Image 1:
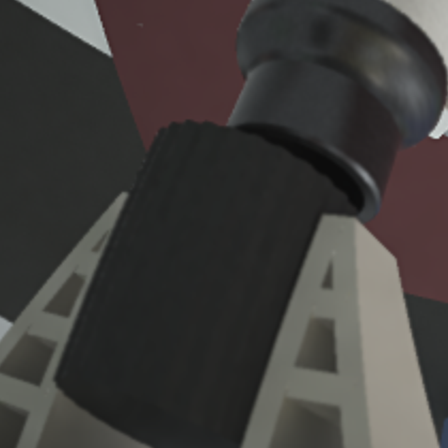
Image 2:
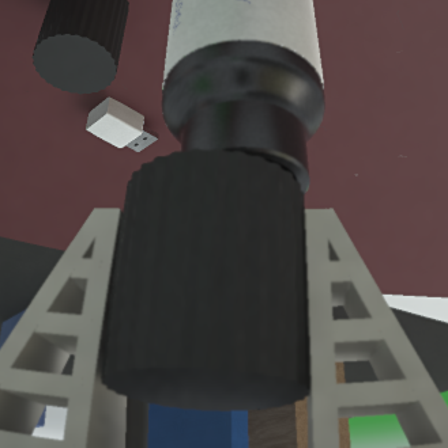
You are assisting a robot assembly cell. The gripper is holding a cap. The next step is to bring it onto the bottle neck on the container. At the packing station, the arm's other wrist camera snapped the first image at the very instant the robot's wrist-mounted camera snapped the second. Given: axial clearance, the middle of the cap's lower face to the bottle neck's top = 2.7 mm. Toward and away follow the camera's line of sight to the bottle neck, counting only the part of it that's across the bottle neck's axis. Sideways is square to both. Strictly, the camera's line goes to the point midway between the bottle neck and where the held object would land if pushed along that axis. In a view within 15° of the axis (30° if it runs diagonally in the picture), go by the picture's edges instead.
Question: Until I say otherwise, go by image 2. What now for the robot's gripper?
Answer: Shift the cap 4.5 mm right and 0.8 mm farther from the camera. Then guide it straight on.
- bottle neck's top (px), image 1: (297, 181)
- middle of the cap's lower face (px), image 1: (256, 193)
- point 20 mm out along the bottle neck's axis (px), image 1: (246, 334)
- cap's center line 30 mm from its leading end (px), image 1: (172, 432)
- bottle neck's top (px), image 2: (244, 187)
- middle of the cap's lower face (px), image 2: (215, 199)
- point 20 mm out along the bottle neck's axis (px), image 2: (246, 304)
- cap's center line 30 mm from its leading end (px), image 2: (205, 388)
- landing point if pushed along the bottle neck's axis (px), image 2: (215, 184)
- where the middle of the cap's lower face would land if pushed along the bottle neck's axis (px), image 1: (263, 174)

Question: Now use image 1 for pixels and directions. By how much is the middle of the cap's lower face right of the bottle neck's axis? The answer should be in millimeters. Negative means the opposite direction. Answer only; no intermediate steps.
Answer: -4.1

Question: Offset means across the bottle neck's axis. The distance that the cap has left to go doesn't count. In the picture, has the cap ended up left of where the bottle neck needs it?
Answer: Yes
